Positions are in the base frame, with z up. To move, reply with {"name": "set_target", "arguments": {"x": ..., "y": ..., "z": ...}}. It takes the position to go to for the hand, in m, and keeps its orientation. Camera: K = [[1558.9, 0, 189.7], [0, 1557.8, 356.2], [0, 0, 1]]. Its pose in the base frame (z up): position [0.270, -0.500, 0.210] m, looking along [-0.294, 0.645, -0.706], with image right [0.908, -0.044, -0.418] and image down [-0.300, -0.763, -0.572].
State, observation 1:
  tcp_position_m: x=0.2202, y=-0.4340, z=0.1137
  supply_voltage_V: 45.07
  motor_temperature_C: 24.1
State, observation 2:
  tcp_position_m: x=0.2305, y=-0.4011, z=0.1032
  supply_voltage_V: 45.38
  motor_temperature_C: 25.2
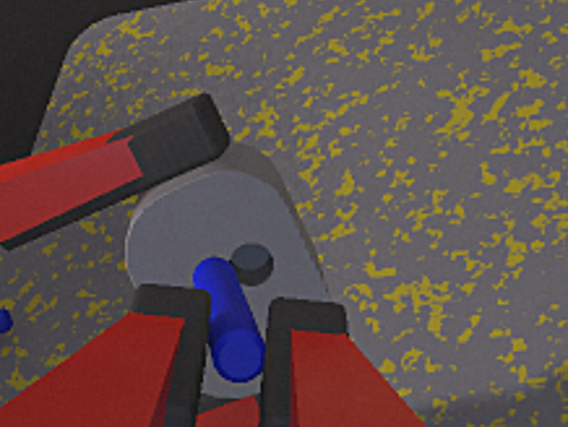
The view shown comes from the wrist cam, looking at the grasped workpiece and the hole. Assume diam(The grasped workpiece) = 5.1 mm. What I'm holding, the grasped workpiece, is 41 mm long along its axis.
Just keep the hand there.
{"name": "set_target", "arguments": {"x": 0.2305, "y": -0.4011, "z": 0.1032}}
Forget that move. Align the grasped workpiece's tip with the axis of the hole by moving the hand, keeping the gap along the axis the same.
{"name": "set_target", "arguments": {"x": 0.2346, "y": -0.4014, "z": 0.1013}}
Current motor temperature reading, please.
25.2 C
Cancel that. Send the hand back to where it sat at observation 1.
{"name": "set_target", "arguments": {"x": 0.2202, "y": -0.4340, "z": 0.1137}}
